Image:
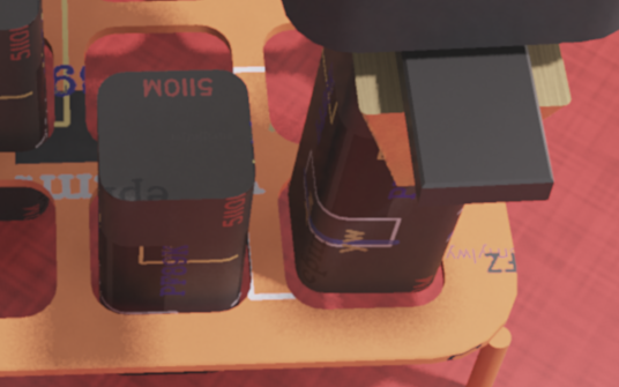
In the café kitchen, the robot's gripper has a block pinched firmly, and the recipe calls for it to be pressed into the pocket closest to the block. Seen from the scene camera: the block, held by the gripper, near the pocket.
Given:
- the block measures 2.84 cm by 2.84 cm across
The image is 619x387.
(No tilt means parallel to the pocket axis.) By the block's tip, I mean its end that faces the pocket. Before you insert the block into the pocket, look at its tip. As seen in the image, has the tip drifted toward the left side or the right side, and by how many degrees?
The left side, 3 degrees
